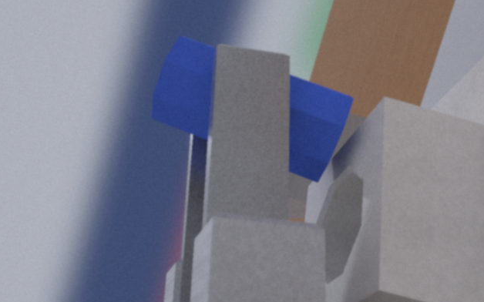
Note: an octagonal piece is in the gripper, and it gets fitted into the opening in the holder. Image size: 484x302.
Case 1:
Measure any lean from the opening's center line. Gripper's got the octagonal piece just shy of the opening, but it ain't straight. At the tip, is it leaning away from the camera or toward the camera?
Toward
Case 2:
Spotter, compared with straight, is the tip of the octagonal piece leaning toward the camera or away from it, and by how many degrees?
Toward the camera, 12°
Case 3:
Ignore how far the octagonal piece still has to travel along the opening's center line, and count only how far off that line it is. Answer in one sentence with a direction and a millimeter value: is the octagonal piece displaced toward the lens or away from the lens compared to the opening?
It is displaced 7.0 mm away from the lens.
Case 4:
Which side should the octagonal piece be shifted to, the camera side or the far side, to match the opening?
The camera side, 7.0 mm.
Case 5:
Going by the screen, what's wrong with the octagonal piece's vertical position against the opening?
It's high
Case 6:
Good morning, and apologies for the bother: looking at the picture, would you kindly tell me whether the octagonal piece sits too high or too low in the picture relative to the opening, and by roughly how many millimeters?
Too high, by 14.6 mm
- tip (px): (334, 139)
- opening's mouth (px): (335, 226)
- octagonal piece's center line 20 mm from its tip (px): (231, 100)
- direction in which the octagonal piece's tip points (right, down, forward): [0.92, 0.37, -0.15]
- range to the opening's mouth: 9.8 cm
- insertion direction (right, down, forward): [0.96, 0.26, 0.05]
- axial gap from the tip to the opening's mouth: 2.1 mm
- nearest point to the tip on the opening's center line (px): (323, 222)
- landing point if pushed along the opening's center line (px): (345, 142)
